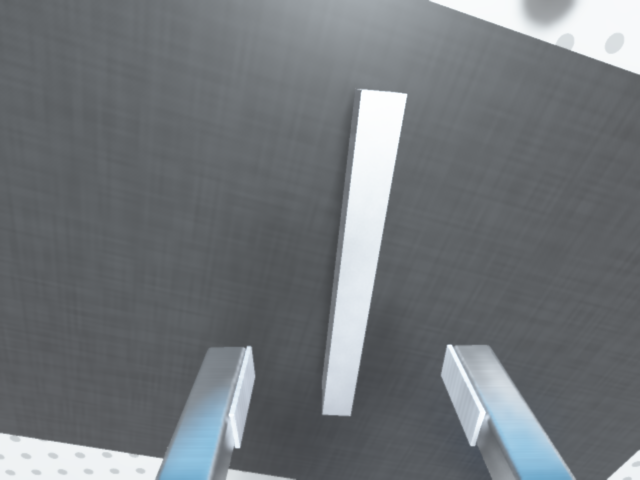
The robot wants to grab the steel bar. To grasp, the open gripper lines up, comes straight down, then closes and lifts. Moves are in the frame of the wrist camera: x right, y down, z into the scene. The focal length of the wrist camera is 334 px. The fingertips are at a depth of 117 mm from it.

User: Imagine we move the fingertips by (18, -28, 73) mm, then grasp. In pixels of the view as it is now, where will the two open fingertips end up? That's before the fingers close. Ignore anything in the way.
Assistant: (311, 265) and (428, 264)

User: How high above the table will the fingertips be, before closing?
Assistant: 8 mm

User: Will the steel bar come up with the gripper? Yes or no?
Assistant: Yes

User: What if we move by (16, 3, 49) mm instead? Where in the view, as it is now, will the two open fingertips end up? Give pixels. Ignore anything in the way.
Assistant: (305, 332) and (439, 331)

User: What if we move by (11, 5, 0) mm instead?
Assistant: (285, 375) and (475, 373)

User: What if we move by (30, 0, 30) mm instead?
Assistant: (333, 336) and (485, 335)

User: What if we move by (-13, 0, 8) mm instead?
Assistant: (222, 354) and (401, 352)
